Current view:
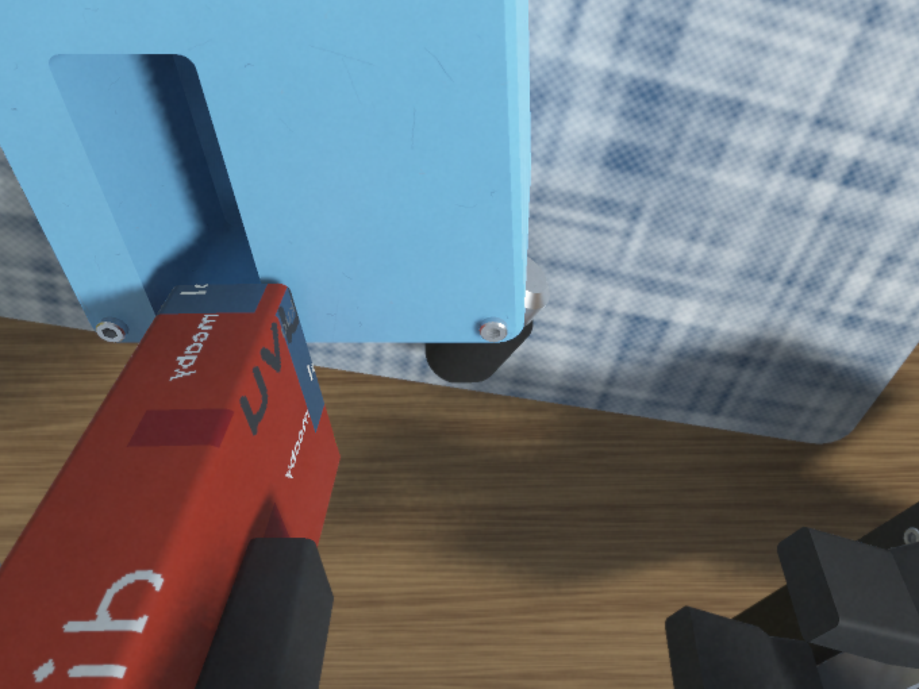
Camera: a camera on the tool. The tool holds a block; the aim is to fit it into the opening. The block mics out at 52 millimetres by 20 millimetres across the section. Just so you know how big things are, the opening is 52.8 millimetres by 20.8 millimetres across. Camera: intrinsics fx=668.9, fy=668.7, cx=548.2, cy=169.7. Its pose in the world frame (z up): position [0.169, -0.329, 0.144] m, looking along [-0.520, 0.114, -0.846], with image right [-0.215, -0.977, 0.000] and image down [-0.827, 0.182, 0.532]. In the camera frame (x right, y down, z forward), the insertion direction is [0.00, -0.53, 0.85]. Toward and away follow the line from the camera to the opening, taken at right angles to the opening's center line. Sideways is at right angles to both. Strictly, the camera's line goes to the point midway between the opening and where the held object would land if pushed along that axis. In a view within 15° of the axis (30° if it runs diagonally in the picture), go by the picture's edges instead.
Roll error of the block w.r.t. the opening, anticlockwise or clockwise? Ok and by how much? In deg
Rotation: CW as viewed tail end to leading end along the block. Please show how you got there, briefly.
Across its leading end, its midline runs from (212,384) to (318,382)
Matched to the opening, that would run from (212,384) to (318,382)
So it's rolled about 0°
Answer: 0°

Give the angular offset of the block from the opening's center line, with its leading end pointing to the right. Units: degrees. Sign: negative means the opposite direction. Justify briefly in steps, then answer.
Leading end at (265,383)
30 mm back along its center line: (202,543)
If it were straight, that would be at (195,540)
The difference has a component of 8.2 px to the right
At about 6.69 px/mm, that's 8.2 / 6.69 = 1.2 mm
Its tail end leans asin(1.2 / 30) = 2° that way, so its leading end points to the left
Answer: -2

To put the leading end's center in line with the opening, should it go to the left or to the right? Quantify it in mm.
Left, 28.0 mm

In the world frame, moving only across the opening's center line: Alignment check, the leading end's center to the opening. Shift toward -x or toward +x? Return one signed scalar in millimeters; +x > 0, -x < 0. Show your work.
Move to the right ≈ -28.0 mm, along [-0.73, -0.68, 0.00]
Move further from the camera ≈ -29.5 mm, along [-0.68, 0.73, 0.00]
x: -28.0 × -0.73 + -29.5 × -0.68 = 40.5 mm
Answer: 40.5

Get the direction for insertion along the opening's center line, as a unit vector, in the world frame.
[0.00, 0.00, -1.00]

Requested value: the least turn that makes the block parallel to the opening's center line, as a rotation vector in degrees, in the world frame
[-1, 2, 0]

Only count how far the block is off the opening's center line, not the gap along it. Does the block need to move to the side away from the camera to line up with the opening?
No

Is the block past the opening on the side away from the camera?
Yes

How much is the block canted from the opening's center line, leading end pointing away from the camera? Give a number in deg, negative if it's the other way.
-1

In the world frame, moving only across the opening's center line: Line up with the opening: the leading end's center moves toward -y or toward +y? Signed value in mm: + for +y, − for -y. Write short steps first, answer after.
Move to the right ≈ -28.0 mm, along [-0.73, -0.68, 0.00]
Move further from the camera ≈ -29.5 mm, along [-0.68, 0.73, 0.00]
y: -28.0 × -0.68 + -29.5 × 0.73 = -2.5 mm
Answer: -2.5

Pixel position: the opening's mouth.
(173,207)

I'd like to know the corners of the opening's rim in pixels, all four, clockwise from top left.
(43,54), (191,54), (274,326), (160,326)

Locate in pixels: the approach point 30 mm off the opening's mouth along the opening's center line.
(58,349)

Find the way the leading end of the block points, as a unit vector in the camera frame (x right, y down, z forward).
[-0.02, -0.56, 0.83]

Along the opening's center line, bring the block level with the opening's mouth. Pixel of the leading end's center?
(268,377)

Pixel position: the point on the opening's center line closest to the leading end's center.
(170,212)

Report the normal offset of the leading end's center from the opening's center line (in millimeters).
40.6 mm
